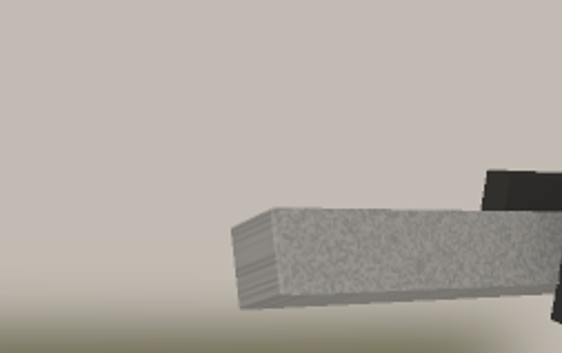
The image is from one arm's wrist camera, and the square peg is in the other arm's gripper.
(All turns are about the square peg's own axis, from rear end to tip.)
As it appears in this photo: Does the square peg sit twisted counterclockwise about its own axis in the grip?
yes
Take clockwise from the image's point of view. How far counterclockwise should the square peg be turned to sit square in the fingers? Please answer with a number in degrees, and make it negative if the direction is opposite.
-26
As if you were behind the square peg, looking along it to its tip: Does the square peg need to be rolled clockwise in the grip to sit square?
no
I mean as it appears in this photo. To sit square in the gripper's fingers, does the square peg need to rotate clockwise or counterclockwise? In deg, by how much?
clockwise, 26°
